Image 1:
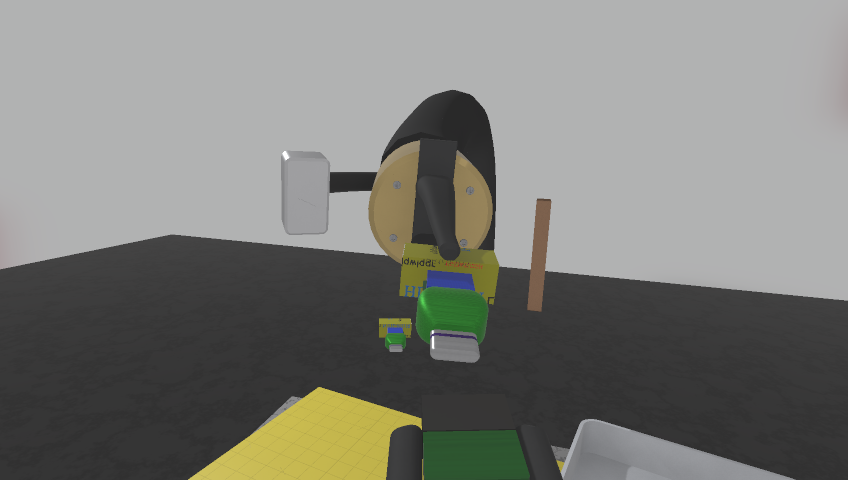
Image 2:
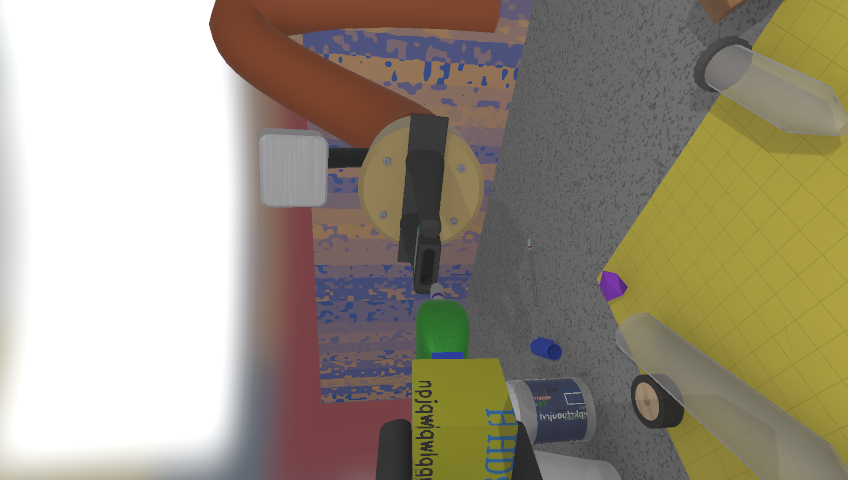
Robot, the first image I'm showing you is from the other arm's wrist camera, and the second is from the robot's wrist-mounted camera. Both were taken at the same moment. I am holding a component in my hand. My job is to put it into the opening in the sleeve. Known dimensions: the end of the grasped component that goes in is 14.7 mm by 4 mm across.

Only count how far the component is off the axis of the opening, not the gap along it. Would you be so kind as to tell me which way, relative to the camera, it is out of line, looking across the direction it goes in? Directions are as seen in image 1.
Away from the camera
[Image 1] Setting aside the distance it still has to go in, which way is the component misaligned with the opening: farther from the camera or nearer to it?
Farther
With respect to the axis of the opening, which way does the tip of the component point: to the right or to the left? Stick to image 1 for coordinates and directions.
left
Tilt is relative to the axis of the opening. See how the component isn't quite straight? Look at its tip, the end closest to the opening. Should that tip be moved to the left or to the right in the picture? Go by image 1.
Right
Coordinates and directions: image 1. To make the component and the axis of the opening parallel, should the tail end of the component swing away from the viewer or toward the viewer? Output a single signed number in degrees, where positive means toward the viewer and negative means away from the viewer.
1.0
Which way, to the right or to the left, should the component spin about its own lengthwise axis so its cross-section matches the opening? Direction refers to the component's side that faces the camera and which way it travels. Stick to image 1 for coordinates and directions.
left
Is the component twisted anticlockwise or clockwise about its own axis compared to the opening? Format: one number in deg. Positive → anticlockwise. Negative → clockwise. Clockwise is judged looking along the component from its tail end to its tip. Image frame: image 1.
5.1
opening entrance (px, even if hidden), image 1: (462, 408)
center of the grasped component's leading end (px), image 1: (454, 355)
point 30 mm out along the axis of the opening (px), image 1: (451, 341)
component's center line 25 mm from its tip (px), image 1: (451, 315)
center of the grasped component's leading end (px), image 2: (436, 301)
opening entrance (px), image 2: (427, 268)
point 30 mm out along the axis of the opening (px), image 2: (431, 306)
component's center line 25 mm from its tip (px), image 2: (441, 347)
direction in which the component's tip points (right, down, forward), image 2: [-0.04, -0.39, 0.92]
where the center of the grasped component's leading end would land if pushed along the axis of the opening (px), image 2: (432, 270)
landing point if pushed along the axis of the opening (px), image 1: (464, 415)
